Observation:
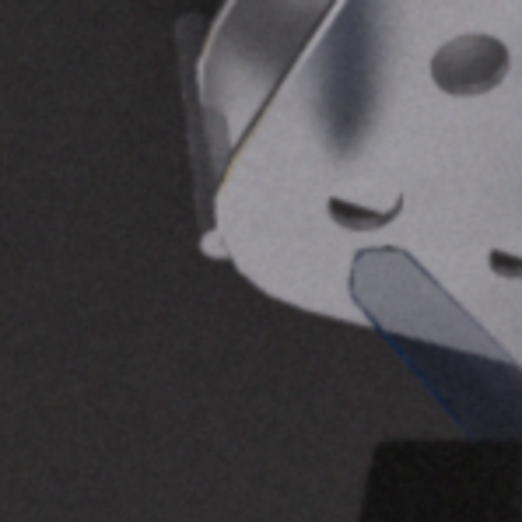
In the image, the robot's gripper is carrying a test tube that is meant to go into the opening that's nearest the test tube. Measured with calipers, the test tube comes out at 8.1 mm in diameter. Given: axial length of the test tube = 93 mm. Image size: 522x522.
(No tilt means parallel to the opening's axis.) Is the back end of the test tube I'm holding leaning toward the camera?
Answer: Yes.

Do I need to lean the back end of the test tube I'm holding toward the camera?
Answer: No.

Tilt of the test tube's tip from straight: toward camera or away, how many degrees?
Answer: Away, 22°

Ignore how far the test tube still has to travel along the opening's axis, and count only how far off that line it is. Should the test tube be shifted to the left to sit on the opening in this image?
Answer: No

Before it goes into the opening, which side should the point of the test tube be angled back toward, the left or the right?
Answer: It should be angled back toward the right.
